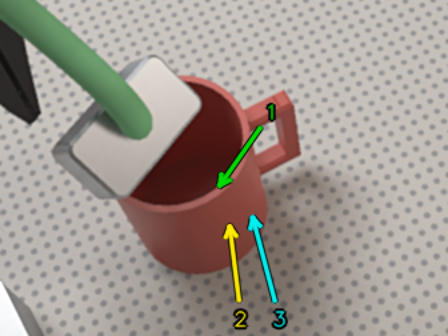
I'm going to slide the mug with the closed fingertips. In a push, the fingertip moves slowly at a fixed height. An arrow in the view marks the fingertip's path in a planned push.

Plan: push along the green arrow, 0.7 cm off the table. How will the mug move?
It slides along with almost no turn.

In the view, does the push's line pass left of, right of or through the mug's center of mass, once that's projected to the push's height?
Through it

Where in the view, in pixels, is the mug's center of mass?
(200, 179)

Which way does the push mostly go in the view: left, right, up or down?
down

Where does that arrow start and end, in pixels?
From (260, 127) to (219, 185)
